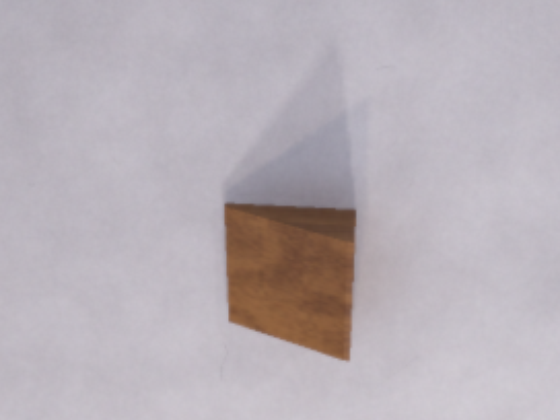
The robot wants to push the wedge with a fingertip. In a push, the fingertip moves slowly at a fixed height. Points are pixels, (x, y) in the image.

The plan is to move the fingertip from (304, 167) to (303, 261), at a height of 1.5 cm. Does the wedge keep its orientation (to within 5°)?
Yes.

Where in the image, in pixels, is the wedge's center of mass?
(305, 278)
